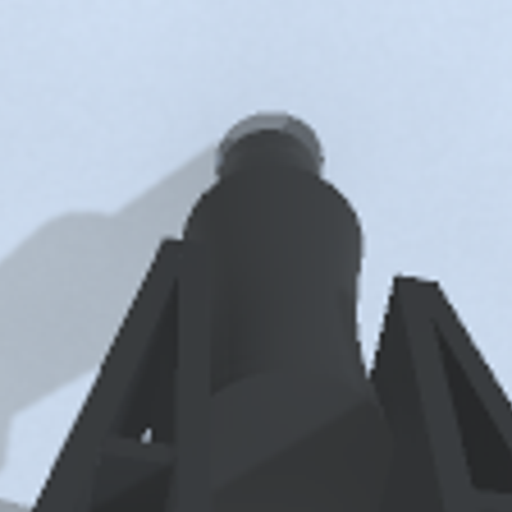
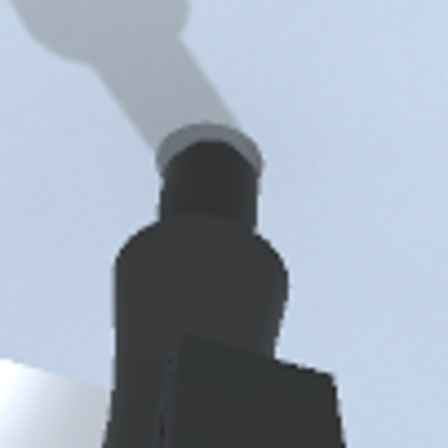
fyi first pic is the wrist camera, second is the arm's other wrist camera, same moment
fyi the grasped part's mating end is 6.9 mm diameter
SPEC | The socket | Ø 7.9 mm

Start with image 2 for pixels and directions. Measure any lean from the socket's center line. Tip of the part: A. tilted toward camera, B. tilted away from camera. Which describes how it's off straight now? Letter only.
B

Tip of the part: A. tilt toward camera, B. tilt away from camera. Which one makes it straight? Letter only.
A

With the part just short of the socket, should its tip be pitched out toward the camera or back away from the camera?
Out toward the camera
